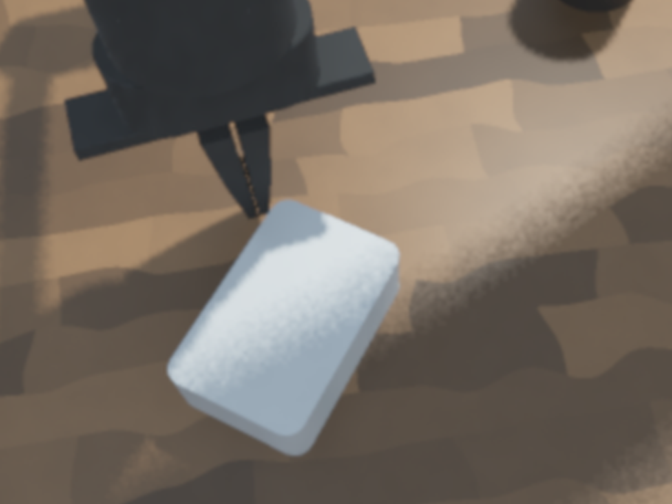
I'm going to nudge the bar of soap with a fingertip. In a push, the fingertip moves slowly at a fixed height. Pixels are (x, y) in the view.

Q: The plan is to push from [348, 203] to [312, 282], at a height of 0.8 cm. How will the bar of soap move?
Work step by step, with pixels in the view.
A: In the view, it goes mostly down.
The center of mass is at [291, 323]. Projected to the push's height, it's at [292, 328].
The push's line passes through the center of mass.
Pushing down, through the center of mass, slides it with almost no turn.
Answer: It slides along with almost no turn.
